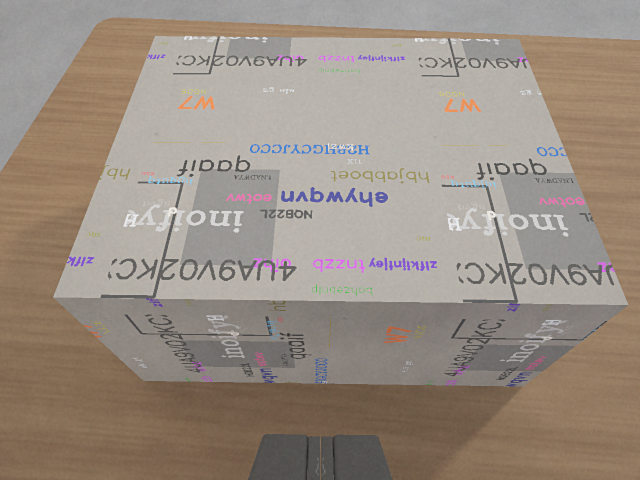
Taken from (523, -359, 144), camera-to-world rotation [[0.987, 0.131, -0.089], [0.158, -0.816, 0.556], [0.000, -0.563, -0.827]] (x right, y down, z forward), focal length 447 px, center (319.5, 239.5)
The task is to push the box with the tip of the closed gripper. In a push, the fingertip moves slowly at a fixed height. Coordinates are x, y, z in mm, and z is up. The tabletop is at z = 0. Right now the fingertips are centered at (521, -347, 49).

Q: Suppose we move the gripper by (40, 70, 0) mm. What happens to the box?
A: It slides, and turns counterclockwise by about 30° (seen from above).

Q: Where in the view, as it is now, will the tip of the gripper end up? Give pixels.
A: (508, 209)

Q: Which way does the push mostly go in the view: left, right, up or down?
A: up

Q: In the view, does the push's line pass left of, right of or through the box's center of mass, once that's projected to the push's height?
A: Right of it

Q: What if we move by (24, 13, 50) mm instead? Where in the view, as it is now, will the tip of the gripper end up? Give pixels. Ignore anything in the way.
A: (552, 315)

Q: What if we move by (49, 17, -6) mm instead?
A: (562, 425)

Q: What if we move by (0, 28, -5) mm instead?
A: (339, 338)

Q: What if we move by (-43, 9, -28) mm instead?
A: (165, 414)

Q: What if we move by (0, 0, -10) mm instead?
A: (320, 474)

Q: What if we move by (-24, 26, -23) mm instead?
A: (248, 356)

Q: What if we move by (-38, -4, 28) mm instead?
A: (53, 422)
